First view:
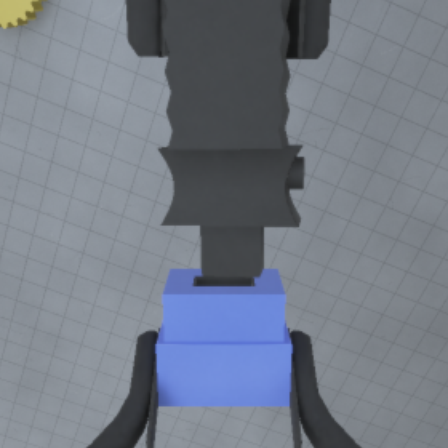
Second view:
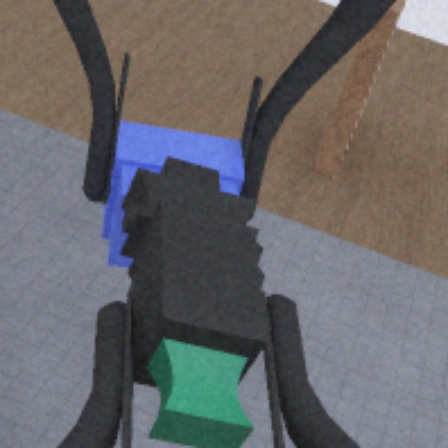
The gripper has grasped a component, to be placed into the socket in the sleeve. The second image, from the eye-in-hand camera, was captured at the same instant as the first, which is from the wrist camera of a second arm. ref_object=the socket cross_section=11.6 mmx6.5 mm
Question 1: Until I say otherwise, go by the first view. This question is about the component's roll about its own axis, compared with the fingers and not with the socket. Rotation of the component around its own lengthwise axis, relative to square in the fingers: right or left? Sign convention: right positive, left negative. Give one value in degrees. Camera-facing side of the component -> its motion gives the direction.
-23.3

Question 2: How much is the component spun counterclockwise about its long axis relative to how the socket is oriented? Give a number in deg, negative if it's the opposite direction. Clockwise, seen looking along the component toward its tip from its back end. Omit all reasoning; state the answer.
-9.0

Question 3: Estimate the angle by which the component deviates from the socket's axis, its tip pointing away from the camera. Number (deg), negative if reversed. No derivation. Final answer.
-2.1

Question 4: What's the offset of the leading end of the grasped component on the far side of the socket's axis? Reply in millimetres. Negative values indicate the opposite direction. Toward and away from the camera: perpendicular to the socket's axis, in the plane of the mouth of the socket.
-23
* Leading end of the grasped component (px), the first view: [233, 273]
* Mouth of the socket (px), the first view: [224, 281]
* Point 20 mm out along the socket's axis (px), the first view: [224, 184]
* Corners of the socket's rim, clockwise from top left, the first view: [197, 276], [250, 276], [252, 285], [195, 285]
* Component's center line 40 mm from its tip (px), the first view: [231, 17]
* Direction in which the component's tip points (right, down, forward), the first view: [0.01, 0.95, 0.33]
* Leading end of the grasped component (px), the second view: [188, 173]
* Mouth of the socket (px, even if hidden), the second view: [171, 239]
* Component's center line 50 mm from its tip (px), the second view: [198, 386]
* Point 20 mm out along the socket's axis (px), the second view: [172, 306]
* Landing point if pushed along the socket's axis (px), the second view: [187, 148]
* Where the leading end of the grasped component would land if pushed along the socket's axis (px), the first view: [232, 316]

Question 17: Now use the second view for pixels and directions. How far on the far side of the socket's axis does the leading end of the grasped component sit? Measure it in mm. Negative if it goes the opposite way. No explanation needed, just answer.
-22

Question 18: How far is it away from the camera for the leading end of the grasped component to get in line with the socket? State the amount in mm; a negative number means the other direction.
+22
